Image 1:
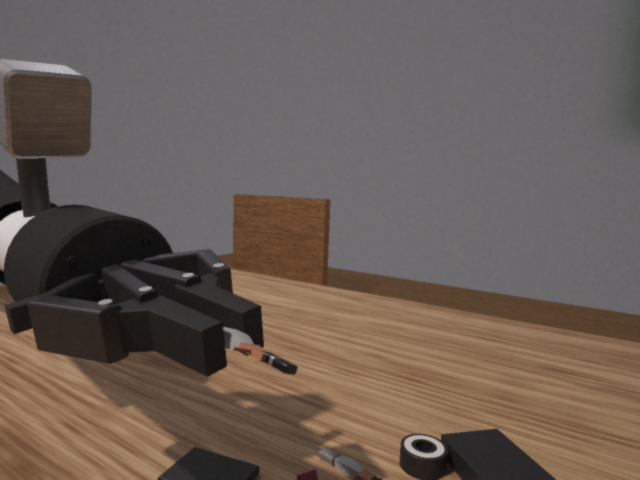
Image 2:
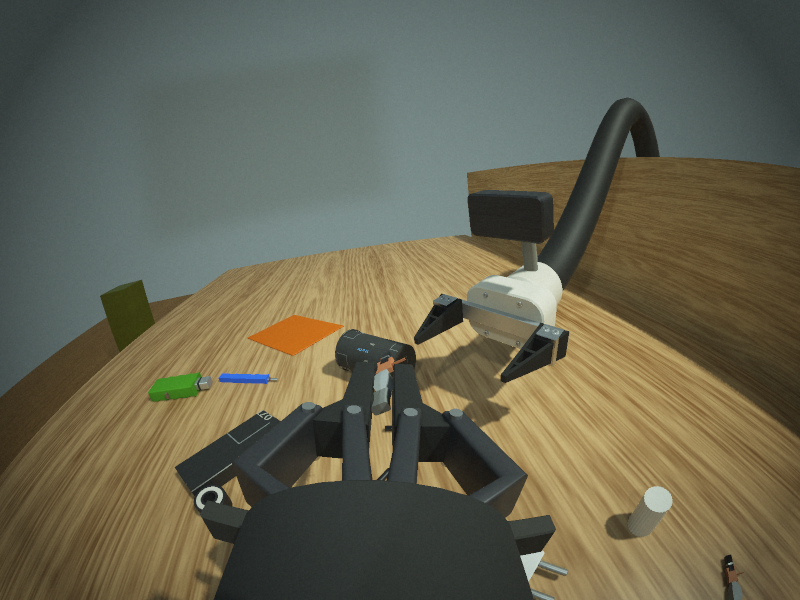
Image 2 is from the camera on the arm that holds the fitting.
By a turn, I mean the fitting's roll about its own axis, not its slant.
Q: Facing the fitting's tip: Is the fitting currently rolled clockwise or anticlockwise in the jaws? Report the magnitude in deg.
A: 30° clockwise

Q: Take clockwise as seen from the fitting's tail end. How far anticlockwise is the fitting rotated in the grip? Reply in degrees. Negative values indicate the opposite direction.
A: +30

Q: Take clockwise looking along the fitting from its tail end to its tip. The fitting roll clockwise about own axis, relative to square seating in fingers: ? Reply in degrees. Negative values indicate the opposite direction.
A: -30

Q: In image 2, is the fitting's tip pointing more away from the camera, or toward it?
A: away

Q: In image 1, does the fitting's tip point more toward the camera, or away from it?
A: toward

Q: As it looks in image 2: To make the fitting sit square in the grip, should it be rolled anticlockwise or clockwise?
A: clockwise
